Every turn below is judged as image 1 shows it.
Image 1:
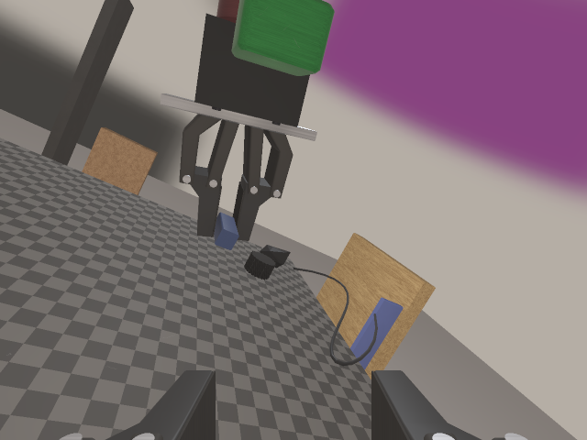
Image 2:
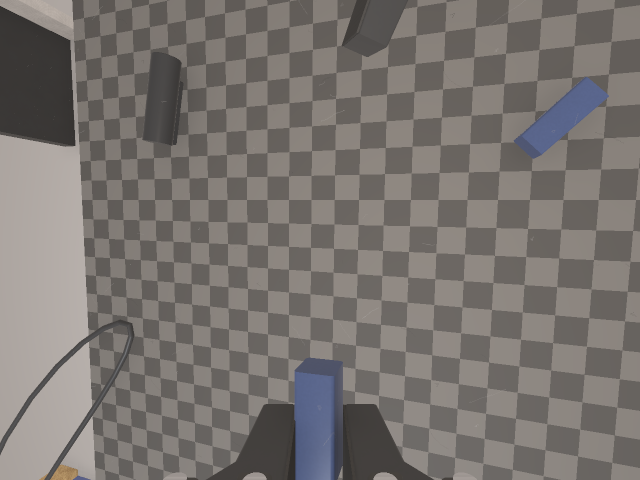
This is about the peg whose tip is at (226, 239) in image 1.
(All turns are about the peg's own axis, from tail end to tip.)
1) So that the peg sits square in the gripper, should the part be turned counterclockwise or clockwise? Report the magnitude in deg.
Counterclockwise, 17°
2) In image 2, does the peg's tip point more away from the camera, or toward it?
Toward
